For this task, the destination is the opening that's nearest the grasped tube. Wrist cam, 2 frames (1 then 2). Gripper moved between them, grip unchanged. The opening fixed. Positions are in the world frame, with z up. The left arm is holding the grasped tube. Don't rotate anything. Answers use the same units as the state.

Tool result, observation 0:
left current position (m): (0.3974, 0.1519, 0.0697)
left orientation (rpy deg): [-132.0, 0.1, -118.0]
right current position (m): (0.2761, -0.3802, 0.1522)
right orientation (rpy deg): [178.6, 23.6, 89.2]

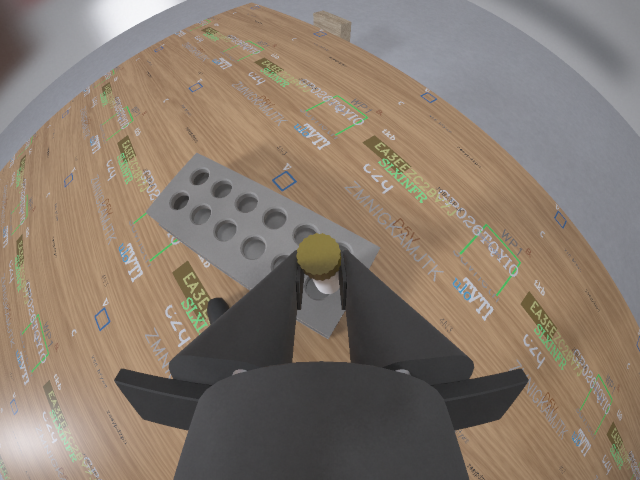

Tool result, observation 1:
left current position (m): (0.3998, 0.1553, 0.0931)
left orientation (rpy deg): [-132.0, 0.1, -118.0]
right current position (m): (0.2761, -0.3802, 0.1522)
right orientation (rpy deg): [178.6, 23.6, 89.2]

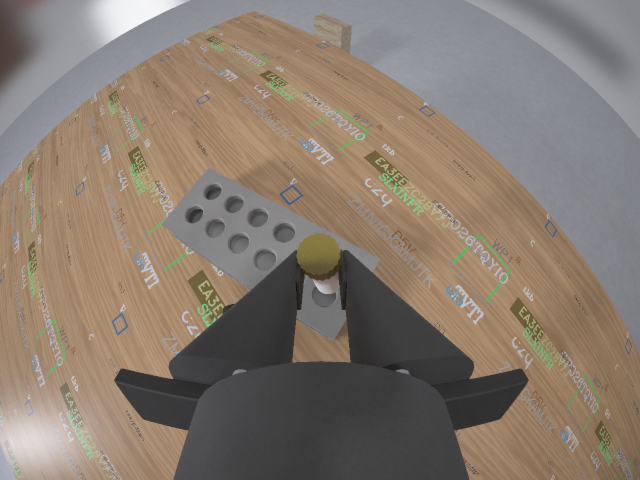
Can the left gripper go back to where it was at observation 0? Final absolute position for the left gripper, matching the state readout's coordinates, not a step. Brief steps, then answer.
Now at (0.3998, 0.1553, 0.0931)
Move by (-0.0024, -0.0034, -0.0234)
x: 0.3998 - 0.0024 = 0.3974
y: 0.1553 - 0.0034 = 0.1519
z: 0.0931 - 0.0234 = 0.0697
So: (0.3974, 0.1519, 0.0697)

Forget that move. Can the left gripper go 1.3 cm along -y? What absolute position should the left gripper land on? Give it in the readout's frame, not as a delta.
(0.3998, 0.1423, 0.0931)
